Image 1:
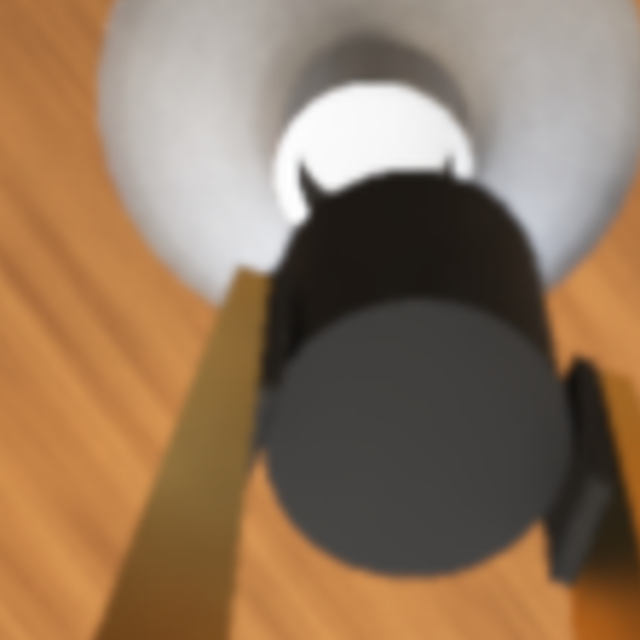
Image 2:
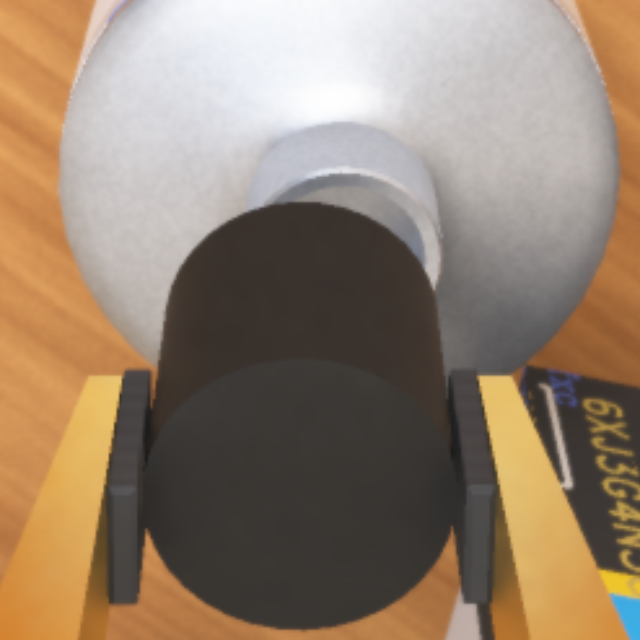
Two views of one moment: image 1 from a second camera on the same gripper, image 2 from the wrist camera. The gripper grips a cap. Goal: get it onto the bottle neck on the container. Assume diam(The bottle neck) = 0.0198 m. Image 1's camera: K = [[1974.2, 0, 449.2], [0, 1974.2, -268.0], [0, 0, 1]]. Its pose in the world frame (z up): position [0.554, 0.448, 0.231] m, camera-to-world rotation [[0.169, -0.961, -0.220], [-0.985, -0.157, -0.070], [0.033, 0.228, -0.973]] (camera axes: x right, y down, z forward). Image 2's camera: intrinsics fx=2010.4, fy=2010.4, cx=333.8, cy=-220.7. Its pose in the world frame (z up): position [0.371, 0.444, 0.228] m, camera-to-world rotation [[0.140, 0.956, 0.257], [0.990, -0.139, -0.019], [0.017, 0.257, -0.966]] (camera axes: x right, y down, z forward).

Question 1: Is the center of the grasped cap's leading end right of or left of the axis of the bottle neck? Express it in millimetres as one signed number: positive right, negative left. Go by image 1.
3
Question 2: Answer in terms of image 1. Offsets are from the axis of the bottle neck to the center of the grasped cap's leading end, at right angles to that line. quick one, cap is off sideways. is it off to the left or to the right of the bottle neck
to the right
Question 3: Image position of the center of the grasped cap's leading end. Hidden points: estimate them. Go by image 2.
(301, 323)
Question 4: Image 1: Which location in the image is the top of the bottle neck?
(375, 174)
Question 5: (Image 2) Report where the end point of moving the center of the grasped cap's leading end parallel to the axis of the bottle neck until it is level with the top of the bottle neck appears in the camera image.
(301, 237)
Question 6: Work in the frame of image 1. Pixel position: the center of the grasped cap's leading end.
(408, 289)
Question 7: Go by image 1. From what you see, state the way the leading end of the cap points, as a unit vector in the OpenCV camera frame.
[-0.05, -0.21, 0.98]
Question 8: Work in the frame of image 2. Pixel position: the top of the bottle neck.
(343, 261)
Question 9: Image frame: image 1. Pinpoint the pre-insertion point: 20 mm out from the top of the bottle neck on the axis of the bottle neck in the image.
(374, 273)
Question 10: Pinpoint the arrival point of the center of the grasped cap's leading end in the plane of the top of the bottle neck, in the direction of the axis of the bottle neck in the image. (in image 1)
(406, 208)
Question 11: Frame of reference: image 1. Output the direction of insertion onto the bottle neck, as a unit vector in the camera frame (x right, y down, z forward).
[-0.03, -0.23, 0.97]
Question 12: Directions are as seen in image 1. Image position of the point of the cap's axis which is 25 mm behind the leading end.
(416, 440)
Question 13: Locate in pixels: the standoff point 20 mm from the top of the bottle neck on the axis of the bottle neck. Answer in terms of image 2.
(348, 371)
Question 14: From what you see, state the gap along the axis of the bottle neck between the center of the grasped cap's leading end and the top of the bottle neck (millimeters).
16 mm
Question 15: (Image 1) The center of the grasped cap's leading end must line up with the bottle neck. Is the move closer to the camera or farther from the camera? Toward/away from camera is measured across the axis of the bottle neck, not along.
Closer
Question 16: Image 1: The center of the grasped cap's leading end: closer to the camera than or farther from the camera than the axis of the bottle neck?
Farther
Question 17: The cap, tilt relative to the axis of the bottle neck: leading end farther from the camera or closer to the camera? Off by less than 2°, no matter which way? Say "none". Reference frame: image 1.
none
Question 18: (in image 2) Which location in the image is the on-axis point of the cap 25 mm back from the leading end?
(299, 495)
